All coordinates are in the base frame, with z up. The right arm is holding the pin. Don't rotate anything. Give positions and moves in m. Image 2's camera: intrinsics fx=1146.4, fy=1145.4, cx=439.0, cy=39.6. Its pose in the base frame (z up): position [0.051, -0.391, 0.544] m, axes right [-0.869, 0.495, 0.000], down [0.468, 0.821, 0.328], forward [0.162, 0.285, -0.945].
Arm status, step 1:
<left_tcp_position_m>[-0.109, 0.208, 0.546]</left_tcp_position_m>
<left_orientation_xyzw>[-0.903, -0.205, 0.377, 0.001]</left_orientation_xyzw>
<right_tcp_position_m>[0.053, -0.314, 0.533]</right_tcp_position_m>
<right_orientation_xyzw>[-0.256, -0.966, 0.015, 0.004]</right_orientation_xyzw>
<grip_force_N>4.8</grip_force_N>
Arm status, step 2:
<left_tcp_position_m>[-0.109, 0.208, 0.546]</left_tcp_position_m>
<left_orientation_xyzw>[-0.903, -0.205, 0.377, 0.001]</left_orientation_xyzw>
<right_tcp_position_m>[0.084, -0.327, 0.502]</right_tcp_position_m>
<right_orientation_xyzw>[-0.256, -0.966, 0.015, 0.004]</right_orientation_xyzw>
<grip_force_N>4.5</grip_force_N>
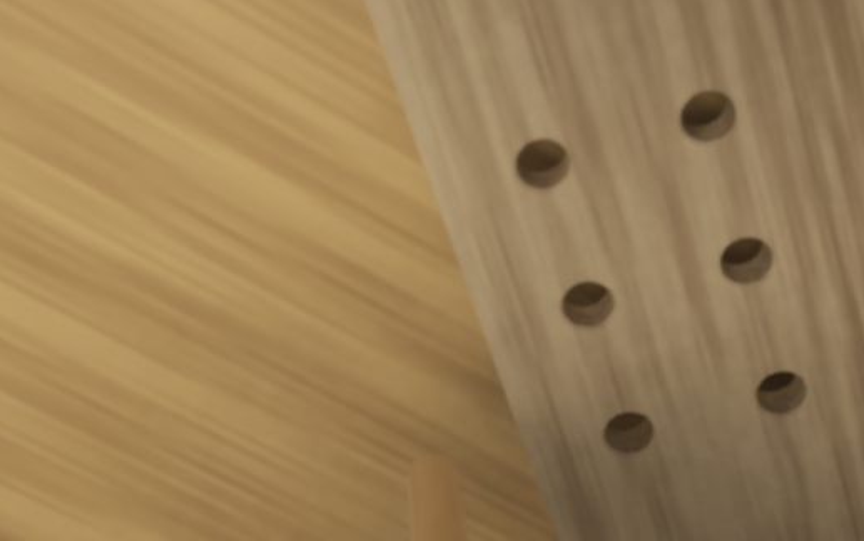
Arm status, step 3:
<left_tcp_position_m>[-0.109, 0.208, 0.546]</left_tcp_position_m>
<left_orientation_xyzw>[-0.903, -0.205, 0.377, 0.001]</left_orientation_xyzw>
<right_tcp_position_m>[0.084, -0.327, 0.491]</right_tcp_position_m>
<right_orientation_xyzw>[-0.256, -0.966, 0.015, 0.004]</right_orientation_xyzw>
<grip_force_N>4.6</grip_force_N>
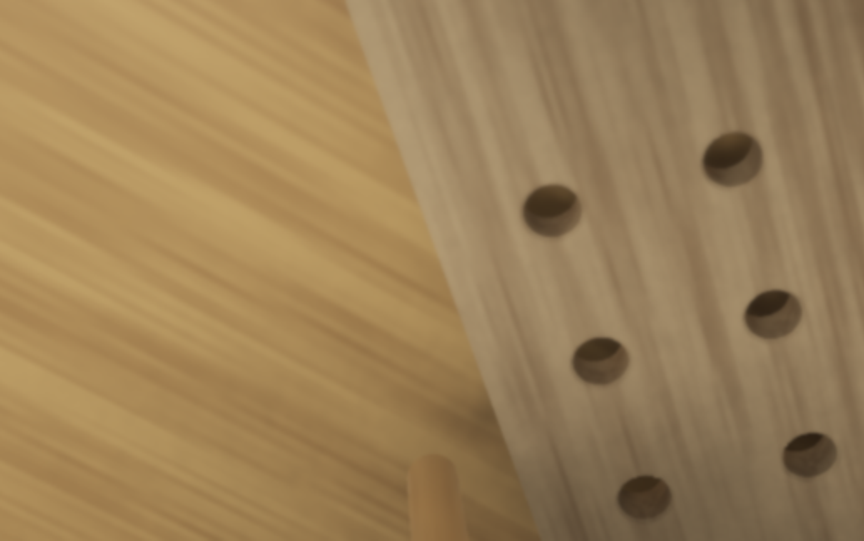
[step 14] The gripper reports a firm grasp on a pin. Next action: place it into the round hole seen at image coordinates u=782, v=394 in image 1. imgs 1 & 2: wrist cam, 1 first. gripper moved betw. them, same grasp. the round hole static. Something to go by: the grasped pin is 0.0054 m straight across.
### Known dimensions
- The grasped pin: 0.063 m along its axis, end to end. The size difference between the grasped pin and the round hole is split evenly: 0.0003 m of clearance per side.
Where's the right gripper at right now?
[0.084, -0.327, 0.491]
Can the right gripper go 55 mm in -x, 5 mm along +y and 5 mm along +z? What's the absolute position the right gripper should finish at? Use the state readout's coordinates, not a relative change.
[0.029, -0.322, 0.496]
